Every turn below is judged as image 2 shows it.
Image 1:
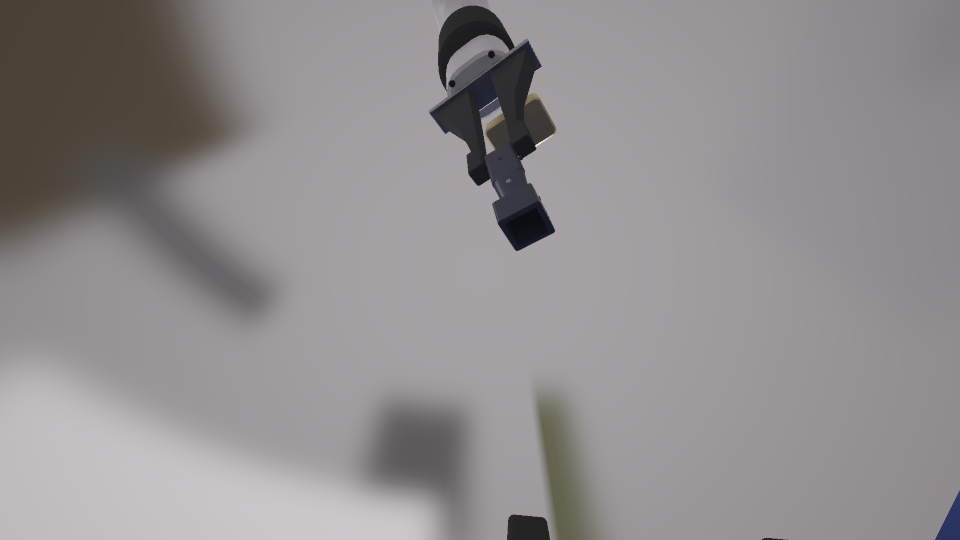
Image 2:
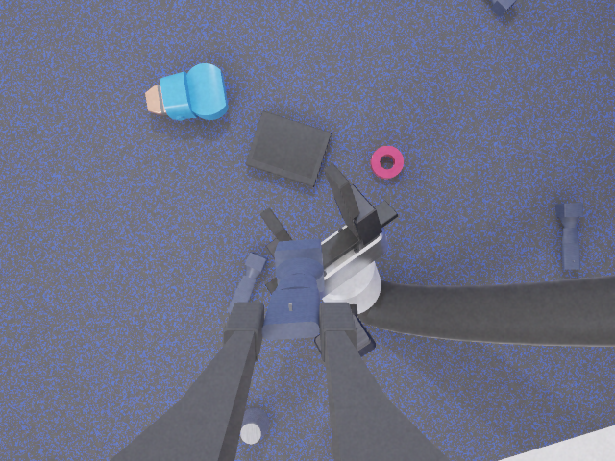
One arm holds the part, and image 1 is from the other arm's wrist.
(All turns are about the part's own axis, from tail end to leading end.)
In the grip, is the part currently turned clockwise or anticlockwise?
Anticlockwise
